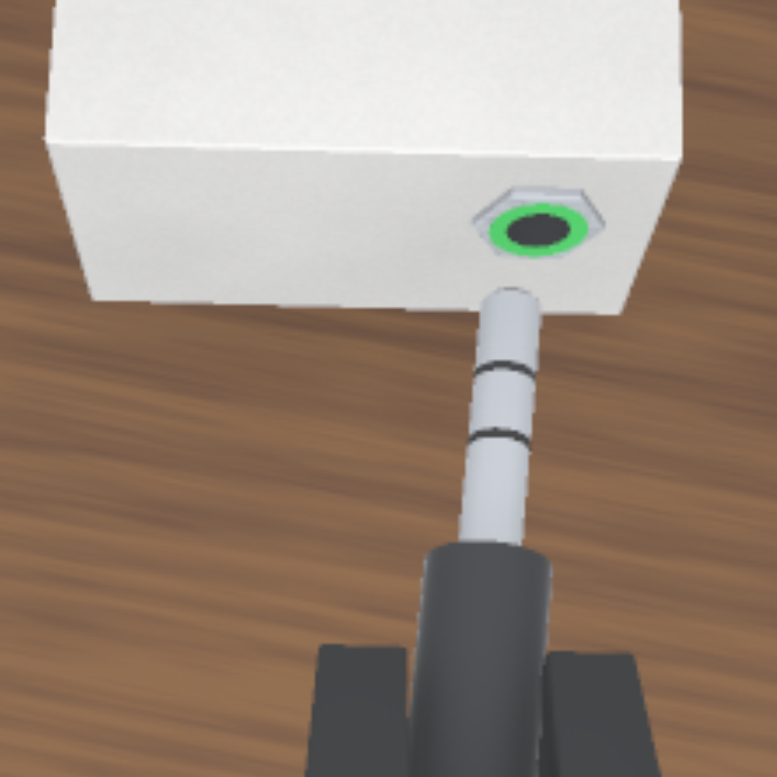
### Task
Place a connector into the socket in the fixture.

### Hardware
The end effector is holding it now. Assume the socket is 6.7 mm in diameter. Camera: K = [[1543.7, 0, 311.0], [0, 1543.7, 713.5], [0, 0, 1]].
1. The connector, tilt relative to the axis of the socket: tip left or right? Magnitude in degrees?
4 degrees right

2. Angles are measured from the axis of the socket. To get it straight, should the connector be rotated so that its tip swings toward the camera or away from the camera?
Toward the camera
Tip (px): (511, 298)
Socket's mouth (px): (538, 230)
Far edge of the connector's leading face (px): (511, 309)
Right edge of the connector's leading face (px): (533, 299)
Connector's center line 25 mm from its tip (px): (492, 518)
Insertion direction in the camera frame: [0.03, -0.97, 0.23]
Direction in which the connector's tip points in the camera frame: [0.11, -0.96, 0.26]
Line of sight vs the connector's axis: 59 degrees
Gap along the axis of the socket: 7.0 mm
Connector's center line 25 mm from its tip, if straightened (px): (510, 523)
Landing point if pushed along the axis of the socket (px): (512, 238)
